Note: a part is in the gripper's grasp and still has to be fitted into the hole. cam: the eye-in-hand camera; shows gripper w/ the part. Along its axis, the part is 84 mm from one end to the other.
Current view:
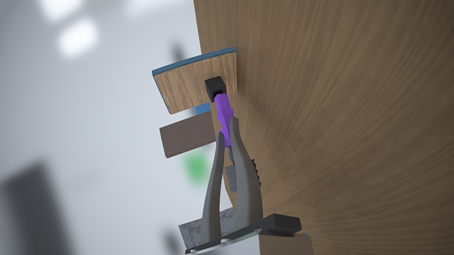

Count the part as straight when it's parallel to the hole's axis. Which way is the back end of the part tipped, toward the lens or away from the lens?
Away from the lens
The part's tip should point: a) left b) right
a
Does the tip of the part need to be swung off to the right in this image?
No.
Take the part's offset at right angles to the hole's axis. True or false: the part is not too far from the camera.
True
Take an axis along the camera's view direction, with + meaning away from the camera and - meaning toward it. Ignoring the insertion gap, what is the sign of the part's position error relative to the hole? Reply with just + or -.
-
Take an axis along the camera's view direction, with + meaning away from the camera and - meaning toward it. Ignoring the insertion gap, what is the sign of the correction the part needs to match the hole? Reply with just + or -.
+
